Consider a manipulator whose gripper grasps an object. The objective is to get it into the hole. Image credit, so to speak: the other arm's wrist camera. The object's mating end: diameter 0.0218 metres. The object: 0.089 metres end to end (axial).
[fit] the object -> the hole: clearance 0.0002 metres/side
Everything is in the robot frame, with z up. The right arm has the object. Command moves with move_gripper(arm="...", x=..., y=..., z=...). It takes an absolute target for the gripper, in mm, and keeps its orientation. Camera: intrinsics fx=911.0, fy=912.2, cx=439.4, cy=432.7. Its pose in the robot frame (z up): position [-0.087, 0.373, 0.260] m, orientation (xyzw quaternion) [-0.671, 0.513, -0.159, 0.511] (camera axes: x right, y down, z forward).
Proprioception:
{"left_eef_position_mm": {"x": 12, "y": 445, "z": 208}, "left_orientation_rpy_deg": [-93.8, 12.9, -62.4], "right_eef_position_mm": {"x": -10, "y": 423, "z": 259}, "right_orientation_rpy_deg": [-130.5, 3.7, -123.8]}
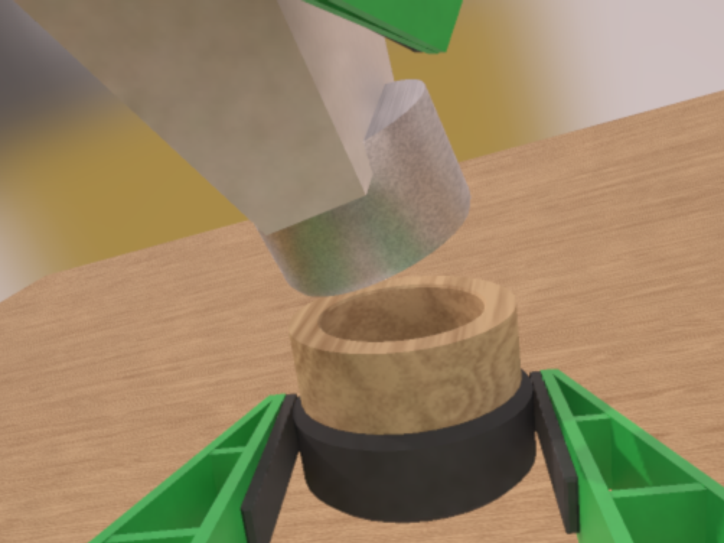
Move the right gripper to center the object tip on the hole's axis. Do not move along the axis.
move_gripper(arm="right", x=8, y=432, z=259)
